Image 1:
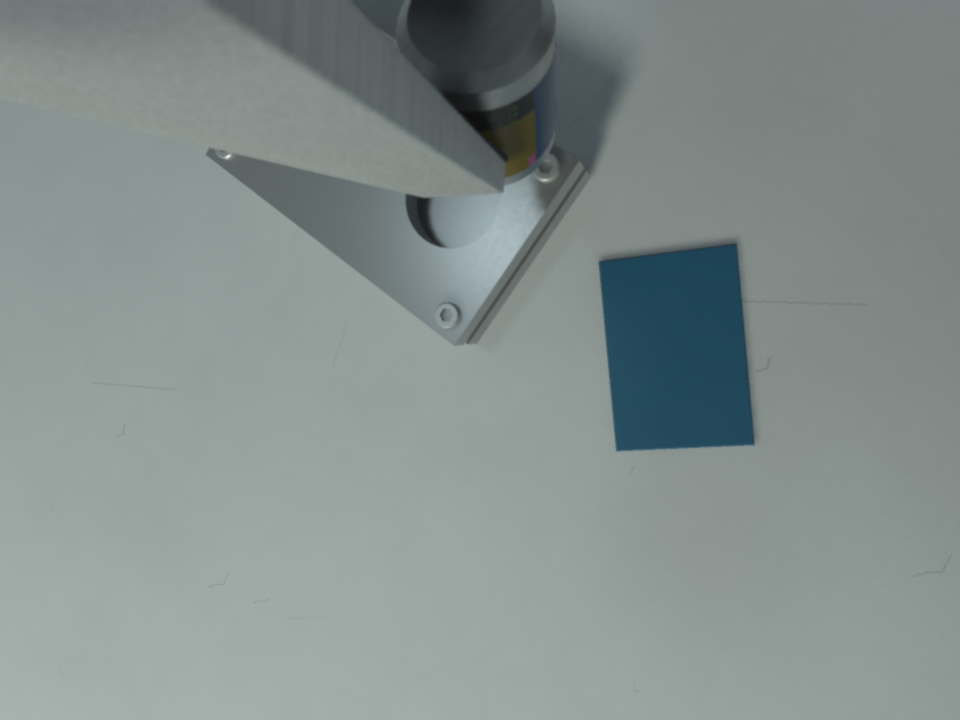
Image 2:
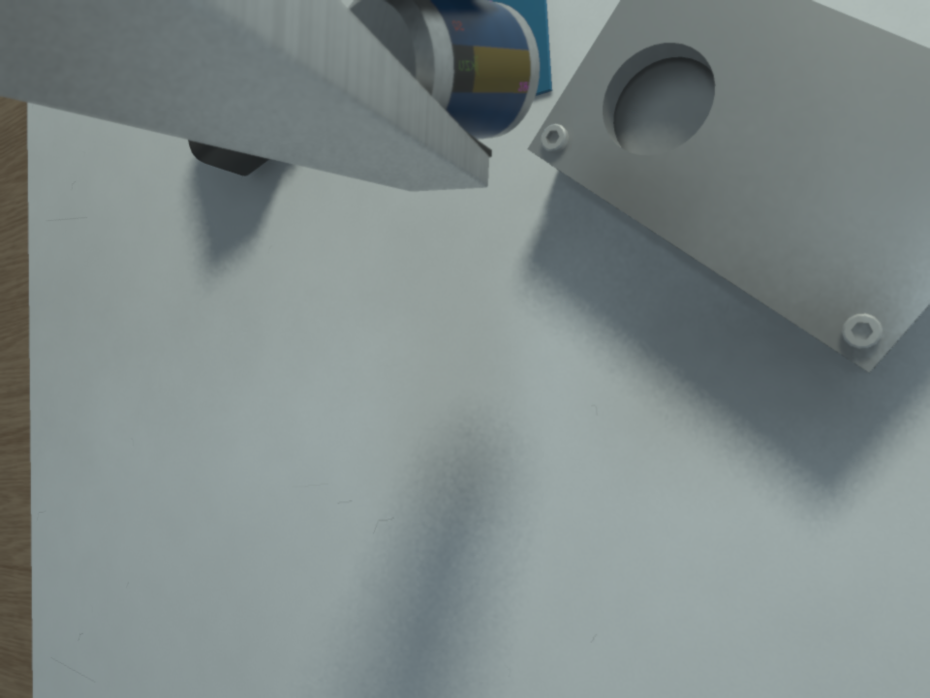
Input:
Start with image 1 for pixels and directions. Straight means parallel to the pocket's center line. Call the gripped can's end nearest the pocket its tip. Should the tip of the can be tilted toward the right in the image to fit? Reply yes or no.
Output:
yes
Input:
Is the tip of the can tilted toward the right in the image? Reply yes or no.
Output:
no
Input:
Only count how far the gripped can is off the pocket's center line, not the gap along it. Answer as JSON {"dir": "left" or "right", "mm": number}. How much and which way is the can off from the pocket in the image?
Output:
{"dir": "right", "mm": 21.1}
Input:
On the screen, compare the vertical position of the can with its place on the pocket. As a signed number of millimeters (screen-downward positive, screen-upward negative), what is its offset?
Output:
-4.2 mm
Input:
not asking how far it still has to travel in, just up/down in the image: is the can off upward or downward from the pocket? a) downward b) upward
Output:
b
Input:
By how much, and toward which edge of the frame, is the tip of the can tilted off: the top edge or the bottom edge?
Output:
18° toward the bottom edge
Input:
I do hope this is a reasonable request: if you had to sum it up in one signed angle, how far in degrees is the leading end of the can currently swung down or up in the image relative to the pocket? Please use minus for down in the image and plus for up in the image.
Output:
-18°
